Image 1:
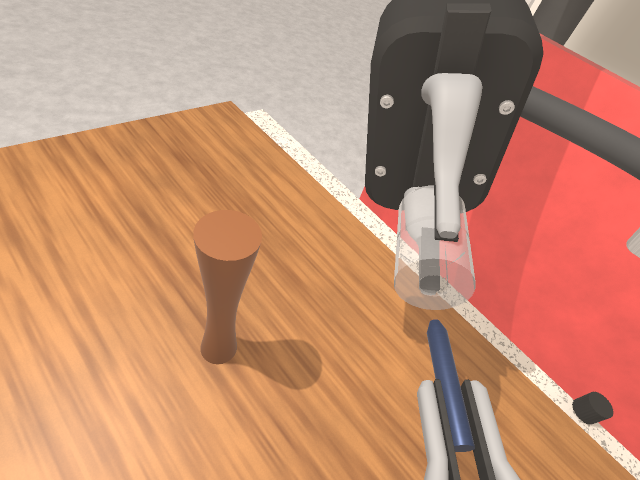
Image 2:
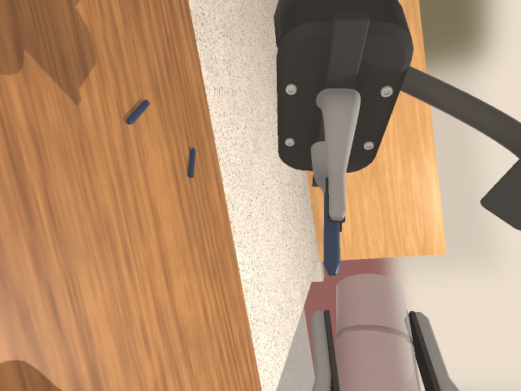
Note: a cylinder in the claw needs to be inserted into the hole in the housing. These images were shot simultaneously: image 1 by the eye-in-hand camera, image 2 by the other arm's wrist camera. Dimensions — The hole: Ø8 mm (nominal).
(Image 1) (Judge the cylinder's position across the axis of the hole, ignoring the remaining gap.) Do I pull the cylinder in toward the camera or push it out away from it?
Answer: Pull it in toward the camera, 13.1 mm.
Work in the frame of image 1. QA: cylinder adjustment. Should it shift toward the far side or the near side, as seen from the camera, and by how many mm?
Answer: Near side, 13.1 mm
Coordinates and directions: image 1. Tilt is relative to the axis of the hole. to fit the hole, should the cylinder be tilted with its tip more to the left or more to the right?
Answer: right
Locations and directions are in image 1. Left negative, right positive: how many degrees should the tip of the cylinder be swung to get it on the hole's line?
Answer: 9°
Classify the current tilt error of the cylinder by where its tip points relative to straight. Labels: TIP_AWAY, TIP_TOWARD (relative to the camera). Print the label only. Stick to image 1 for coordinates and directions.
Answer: TIP_TOWARD
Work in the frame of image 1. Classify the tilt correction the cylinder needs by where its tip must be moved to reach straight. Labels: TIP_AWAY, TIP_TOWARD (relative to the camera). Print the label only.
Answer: TIP_AWAY
